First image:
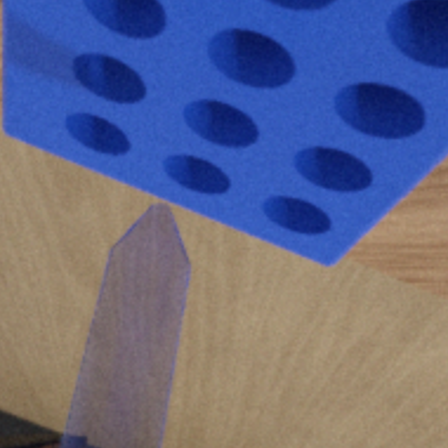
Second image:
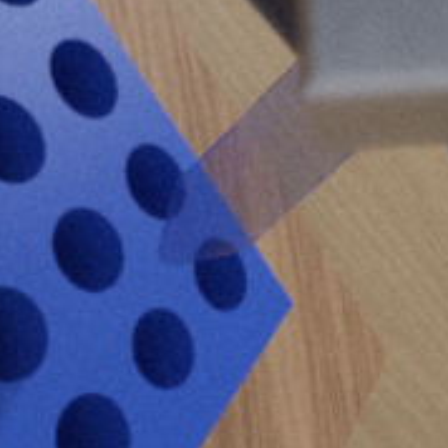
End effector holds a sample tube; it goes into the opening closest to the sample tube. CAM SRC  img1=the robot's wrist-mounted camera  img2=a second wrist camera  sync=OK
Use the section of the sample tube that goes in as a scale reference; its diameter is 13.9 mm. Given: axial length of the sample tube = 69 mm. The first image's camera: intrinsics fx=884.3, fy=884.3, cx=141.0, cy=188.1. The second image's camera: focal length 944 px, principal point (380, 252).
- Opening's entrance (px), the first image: (220, 124)
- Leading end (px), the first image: (160, 209)
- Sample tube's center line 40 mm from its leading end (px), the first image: (118, 411)
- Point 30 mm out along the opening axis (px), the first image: (163, 269)
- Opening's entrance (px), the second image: (89, 249)
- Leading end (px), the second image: (167, 256)
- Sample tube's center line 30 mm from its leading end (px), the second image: (291, 140)
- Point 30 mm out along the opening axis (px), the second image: (223, 203)
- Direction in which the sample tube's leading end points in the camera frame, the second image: [-0.67, 0.53, 0.52]
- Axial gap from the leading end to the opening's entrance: 18.3 mm
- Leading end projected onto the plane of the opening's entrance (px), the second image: (88, 281)
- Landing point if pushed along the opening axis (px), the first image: (194, 125)

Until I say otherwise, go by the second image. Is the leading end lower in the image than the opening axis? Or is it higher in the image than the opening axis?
Lower

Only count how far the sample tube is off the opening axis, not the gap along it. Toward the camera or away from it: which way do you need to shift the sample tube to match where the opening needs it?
Away

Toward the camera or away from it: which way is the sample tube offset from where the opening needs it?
Toward

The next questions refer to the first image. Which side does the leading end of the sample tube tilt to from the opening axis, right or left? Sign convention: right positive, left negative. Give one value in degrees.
-8
